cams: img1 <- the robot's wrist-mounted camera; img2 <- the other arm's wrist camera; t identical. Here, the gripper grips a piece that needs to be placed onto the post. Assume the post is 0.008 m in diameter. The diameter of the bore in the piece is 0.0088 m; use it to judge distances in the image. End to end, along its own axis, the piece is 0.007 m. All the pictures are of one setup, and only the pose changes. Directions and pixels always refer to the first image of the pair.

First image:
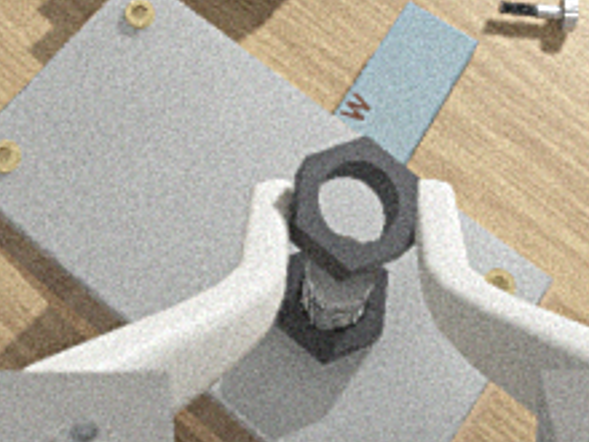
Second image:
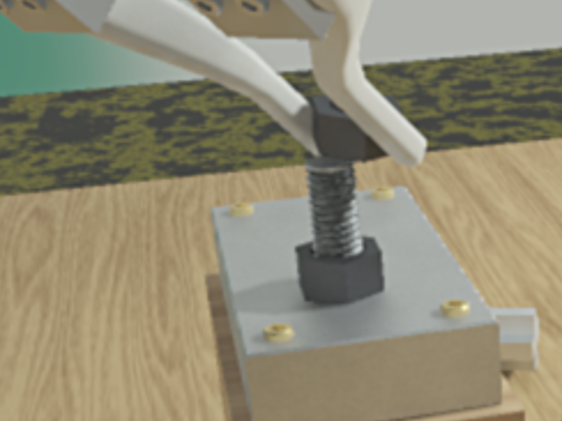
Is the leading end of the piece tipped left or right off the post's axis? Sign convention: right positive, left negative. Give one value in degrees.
-8
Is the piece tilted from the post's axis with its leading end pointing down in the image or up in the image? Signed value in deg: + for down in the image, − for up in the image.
0
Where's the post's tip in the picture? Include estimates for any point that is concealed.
(341, 269)
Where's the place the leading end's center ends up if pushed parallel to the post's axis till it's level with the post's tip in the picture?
(345, 218)

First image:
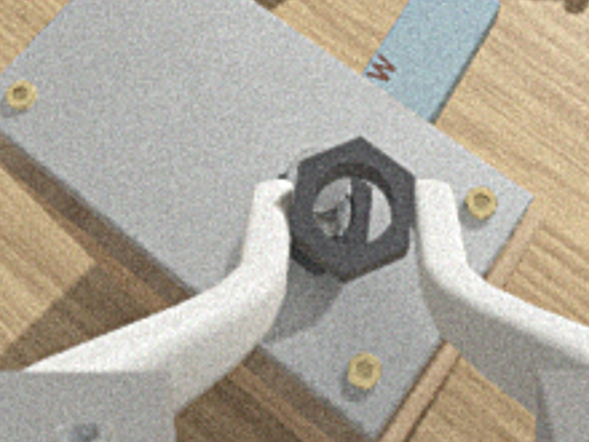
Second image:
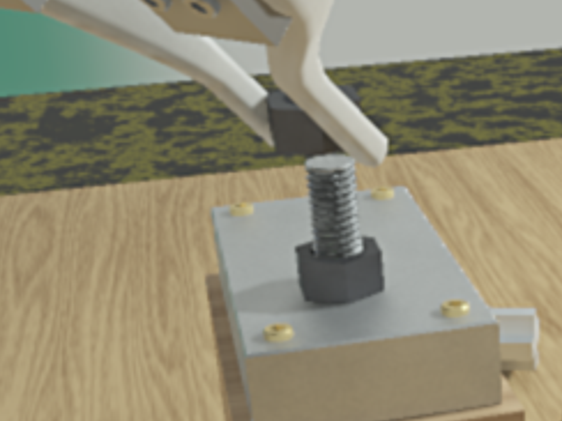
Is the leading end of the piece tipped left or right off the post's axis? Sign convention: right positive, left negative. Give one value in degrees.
-2
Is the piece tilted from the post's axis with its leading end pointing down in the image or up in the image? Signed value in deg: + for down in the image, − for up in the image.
-2
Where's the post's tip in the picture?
(317, 178)
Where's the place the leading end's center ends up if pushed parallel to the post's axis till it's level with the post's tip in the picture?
(351, 227)

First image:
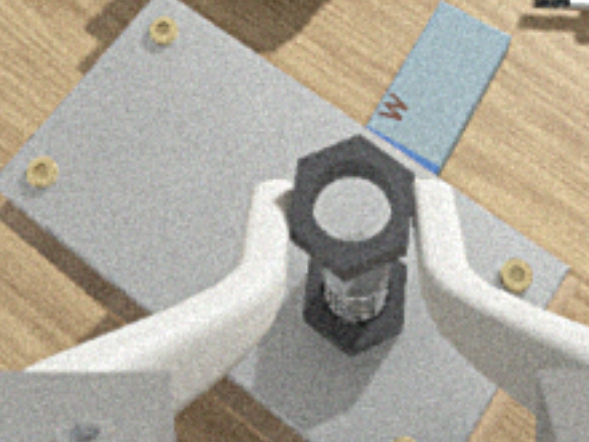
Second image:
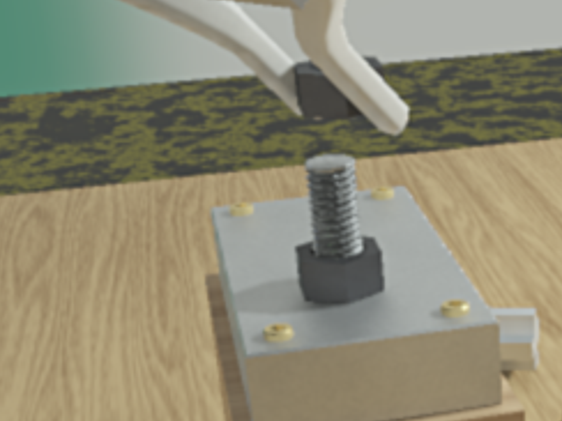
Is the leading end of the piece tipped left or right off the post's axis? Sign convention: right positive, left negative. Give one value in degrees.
0
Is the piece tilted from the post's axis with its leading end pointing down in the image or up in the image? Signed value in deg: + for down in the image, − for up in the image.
0
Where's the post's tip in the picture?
(355, 265)
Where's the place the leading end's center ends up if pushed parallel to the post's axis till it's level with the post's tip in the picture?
(352, 231)
